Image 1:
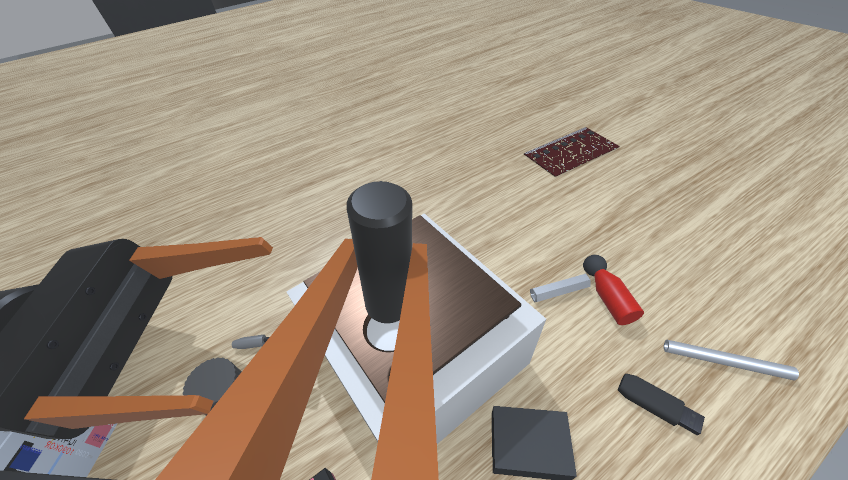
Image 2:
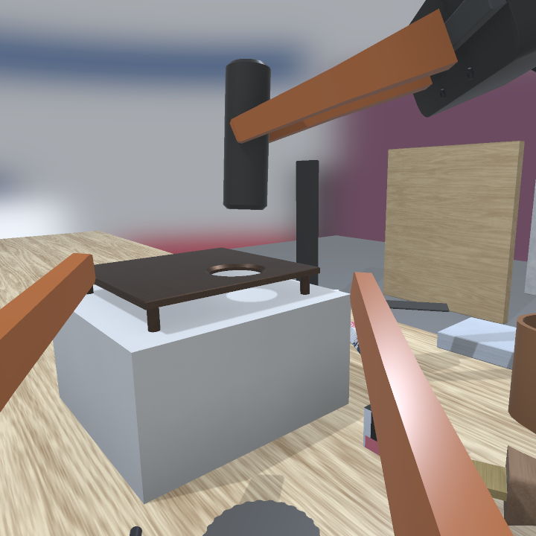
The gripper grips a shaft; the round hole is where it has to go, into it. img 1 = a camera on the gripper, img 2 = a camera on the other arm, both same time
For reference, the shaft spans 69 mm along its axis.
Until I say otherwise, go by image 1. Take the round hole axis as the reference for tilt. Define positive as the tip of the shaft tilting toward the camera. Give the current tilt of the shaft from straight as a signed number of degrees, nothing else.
-4.0

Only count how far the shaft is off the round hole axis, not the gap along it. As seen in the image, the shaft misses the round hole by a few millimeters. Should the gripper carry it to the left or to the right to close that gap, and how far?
To the left, 1.5 mm

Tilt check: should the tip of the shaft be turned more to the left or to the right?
right

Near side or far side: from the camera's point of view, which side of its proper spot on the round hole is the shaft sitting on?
Near side

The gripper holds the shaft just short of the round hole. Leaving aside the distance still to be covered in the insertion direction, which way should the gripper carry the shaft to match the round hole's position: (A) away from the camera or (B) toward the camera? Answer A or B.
A
